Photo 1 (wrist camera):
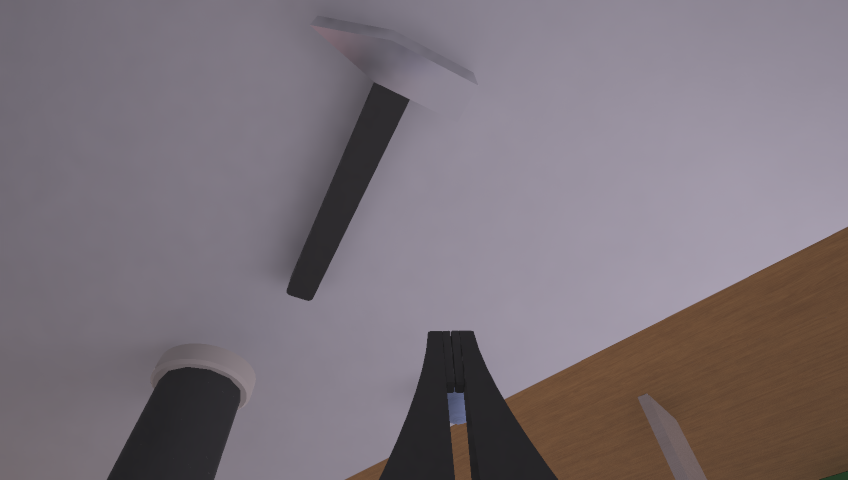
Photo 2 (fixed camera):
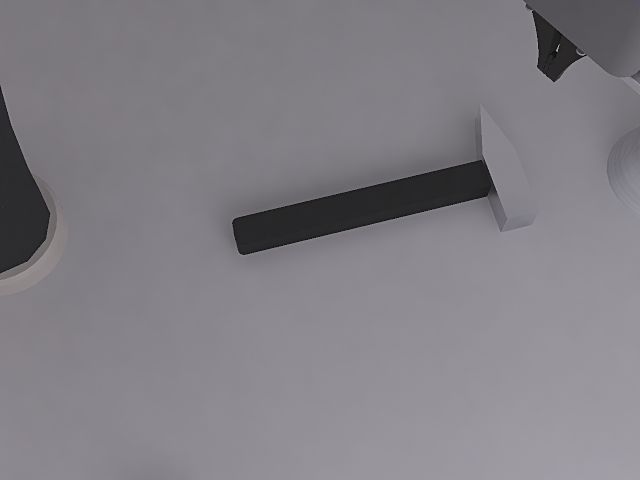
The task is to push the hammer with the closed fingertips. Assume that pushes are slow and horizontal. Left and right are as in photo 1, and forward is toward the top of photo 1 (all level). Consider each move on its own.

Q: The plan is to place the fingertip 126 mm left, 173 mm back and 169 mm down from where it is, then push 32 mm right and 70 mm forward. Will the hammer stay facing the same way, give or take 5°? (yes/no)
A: yes

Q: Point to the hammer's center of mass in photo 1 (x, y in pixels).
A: [399, 87]

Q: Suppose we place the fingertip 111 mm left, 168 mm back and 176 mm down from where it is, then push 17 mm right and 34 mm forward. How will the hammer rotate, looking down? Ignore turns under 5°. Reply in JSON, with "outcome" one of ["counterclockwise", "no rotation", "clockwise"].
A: {"outcome": "no rotation"}
